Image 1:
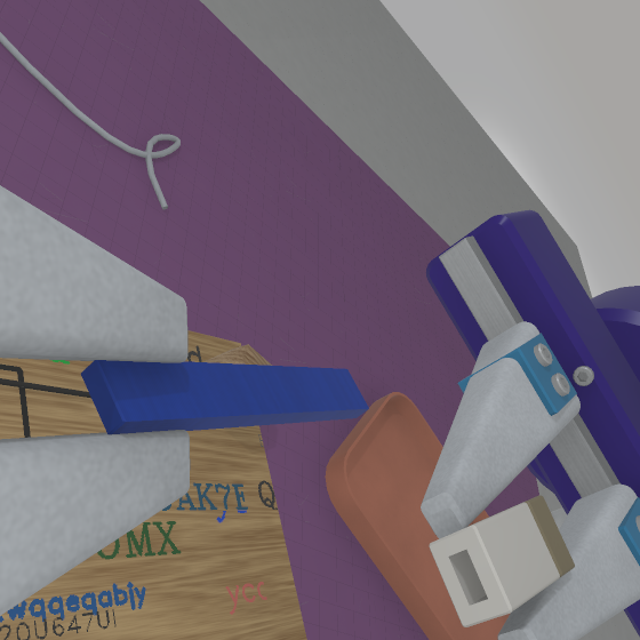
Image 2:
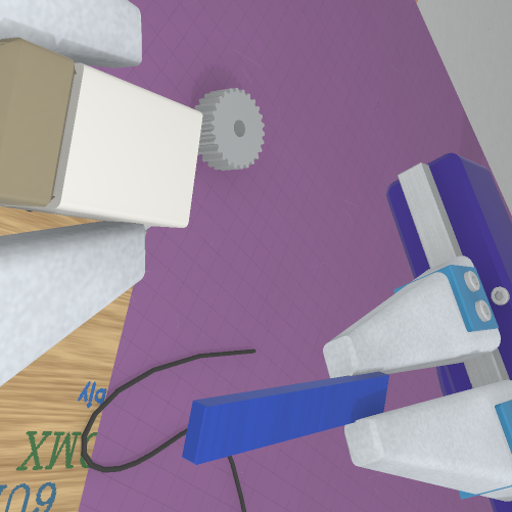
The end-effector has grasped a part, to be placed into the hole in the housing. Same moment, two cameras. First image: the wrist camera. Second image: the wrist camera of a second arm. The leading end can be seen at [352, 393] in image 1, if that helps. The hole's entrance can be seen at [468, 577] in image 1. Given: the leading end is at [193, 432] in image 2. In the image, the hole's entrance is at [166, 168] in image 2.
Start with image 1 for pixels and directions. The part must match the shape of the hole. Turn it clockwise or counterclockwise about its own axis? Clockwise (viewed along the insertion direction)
clockwise
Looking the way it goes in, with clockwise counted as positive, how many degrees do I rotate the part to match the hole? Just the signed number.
+6
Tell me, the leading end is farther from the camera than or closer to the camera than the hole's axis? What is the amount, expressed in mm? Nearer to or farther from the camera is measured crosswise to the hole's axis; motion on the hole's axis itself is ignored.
farther, 3 mm
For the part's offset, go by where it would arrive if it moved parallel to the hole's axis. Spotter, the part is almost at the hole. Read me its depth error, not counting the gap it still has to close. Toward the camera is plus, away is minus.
-3 mm
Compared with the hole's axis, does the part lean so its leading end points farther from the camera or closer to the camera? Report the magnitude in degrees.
farther, 9 degrees
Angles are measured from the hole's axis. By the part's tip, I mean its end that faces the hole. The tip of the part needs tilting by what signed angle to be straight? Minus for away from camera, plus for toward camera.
+9°
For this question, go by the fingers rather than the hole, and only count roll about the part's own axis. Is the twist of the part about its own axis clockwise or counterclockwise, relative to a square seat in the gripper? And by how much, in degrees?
counterclockwise, 32 degrees
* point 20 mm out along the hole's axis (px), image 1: [399, 615]
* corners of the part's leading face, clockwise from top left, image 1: [335, 378], [348, 368], [370, 408], [356, 418]
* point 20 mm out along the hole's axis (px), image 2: [250, 191]
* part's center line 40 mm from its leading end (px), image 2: [354, 398]
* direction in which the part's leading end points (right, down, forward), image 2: [-0.56, -0.20, -0.80]
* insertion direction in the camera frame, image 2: [-0.43, -0.21, -0.88]
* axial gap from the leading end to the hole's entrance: 11 mm
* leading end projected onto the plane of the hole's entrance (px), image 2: [133, 449]
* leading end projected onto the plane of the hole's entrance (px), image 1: [393, 389]
